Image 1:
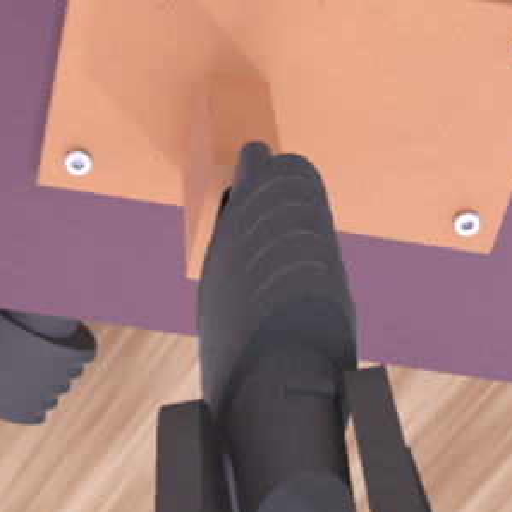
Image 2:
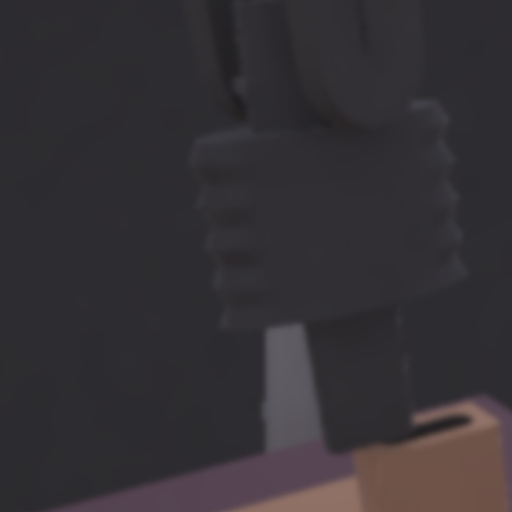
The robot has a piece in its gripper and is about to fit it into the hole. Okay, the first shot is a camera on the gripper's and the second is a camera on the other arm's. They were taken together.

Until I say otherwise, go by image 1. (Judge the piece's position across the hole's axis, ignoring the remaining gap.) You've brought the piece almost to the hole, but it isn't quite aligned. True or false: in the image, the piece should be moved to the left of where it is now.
True
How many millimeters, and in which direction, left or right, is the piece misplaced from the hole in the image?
2.3 mm, right
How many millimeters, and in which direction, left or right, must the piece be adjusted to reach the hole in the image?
2.3 mm, left
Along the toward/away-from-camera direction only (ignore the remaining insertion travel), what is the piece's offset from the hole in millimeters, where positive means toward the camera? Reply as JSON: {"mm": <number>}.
{"mm": 7.2}
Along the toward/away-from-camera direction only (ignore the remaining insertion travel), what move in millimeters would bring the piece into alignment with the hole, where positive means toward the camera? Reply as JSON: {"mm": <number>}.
{"mm": -7.2}
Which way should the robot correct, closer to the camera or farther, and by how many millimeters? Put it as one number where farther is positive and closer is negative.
+7.2 mm
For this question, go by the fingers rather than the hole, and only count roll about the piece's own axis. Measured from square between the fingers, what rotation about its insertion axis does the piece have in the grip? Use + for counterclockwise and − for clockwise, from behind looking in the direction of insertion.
-23.1°
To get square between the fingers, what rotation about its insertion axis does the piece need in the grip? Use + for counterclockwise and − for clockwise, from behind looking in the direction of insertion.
23.1°
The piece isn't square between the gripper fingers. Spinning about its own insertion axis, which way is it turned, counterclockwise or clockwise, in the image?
clockwise
